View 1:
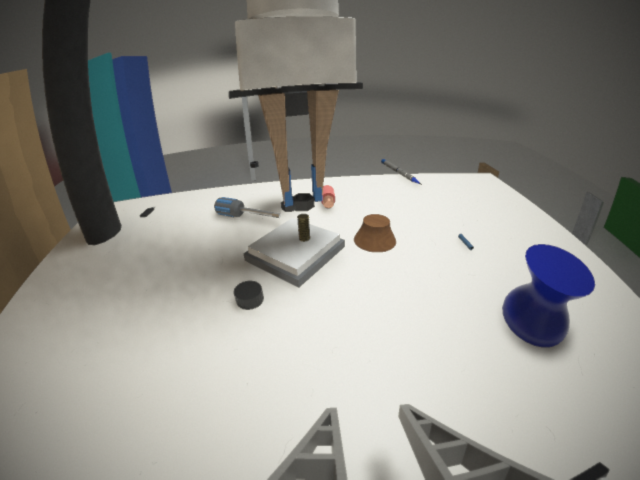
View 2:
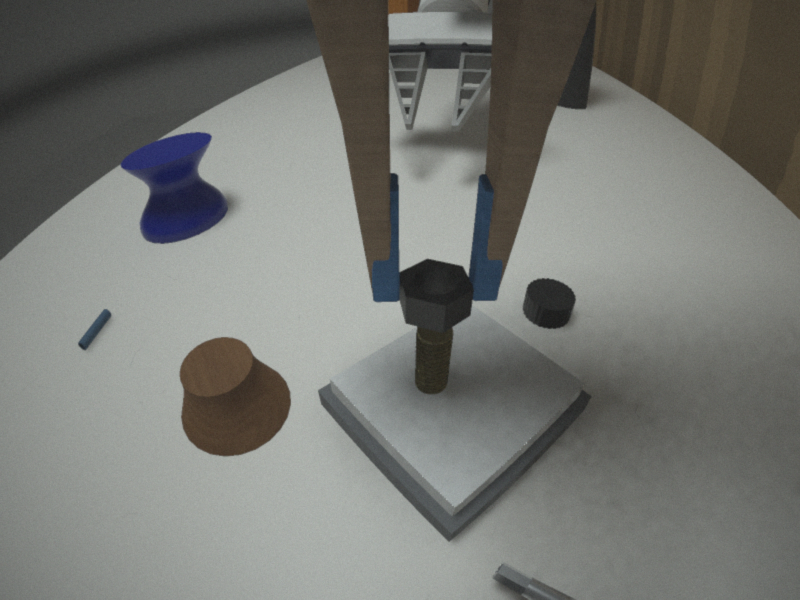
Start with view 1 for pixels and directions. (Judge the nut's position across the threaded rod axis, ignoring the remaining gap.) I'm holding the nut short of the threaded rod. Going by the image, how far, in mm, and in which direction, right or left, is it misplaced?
0.7 mm, right

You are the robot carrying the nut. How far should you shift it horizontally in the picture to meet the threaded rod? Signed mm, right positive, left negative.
-0.7 mm

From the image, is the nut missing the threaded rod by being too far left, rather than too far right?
No
